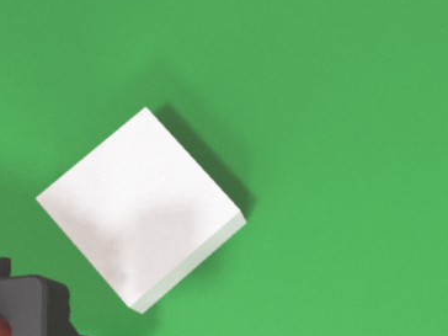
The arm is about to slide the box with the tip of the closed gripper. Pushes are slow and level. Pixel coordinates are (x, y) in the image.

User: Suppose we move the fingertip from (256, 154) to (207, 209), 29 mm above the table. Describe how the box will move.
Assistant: It slides, and turns clockwise by about 20° (seen from above).
